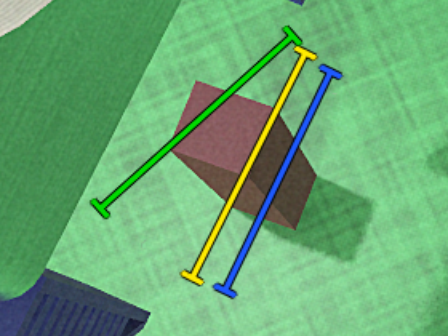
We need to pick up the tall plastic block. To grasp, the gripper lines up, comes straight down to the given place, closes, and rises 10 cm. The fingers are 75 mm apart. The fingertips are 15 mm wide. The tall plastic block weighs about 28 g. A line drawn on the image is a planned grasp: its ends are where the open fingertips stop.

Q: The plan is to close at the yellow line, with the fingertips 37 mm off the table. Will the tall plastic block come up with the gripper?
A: Yes
